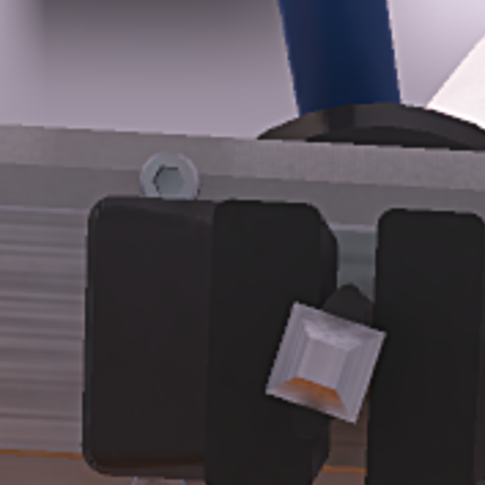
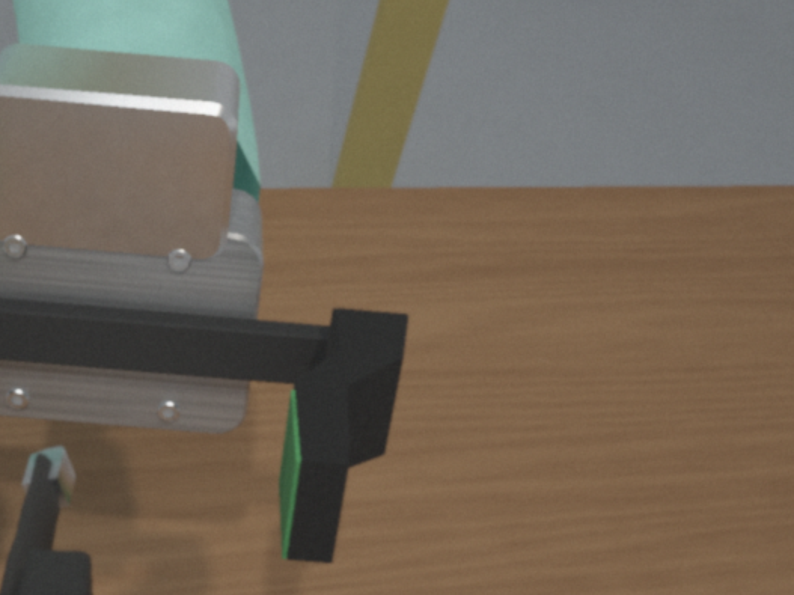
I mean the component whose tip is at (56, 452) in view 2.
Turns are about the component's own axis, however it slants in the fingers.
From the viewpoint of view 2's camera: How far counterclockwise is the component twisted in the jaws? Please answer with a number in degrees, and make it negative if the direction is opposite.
+16

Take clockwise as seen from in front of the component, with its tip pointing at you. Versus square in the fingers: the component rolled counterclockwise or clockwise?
clockwise
